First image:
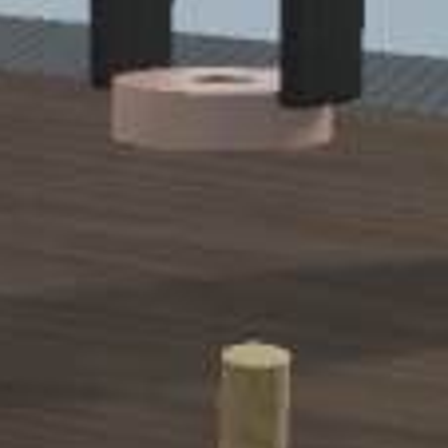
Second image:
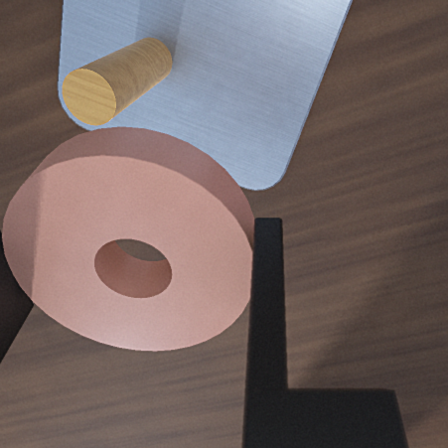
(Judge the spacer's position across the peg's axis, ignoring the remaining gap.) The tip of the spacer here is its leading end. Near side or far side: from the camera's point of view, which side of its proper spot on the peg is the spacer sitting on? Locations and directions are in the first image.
Far side
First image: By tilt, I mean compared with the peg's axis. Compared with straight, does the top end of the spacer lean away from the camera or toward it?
away
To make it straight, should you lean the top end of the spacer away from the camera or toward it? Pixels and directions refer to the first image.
toward
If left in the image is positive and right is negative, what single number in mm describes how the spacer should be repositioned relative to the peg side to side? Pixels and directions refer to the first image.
-9 mm
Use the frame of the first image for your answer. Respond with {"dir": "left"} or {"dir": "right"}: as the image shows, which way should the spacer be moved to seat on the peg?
{"dir": "right"}
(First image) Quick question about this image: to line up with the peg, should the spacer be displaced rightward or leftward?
It should be displaced rightward.
